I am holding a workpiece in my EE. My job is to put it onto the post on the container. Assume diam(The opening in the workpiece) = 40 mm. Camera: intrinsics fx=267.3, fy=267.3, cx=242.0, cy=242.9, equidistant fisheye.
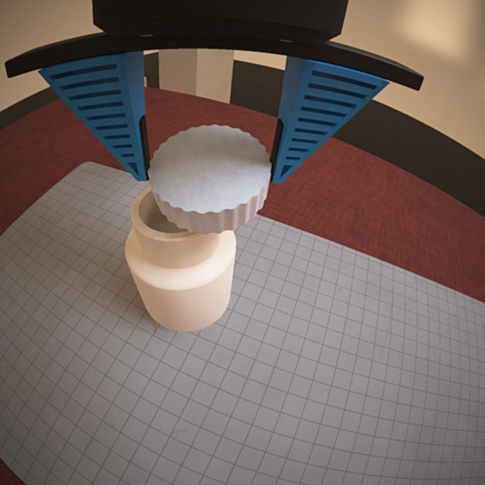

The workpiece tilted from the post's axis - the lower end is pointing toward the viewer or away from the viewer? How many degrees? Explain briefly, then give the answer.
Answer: If it were straight, the workpiece would be seen about 53° from end-on
It's seen about 40° from end-on
Its rear end leans 53 - 40 = 13° toward the viewer, so its lower end points away from the viewer
Answer: Away, 13°

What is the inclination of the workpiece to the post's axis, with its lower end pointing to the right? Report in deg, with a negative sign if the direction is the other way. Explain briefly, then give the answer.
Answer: Lower end at [211, 185]
10 mm back along its center line: [209, 168]
If it were straight, that would be at [211, 164]
The difference has a component of 2.5 px to the left
At about 2.69 px/mm, that's 2.5 / 2.69 = 0.9 mm
Its rear end leans asin(0.9 / 10) = 5° that way, so its lower end points to the right
Answer: 5

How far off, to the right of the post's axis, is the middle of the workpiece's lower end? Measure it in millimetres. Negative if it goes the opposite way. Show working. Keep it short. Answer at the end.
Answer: Lower end at [211, 185], post at [175, 205]
Gap along the axis ≈ 10.3 mm
Pushed straight on, it lands at [210, 204]
Its miss has a component of 34.7 px to the right
Scale that way ≈ 2.36 px/mm
Offset = 34.7 / 2.36 = 14.7 mm
Answer: 14.7
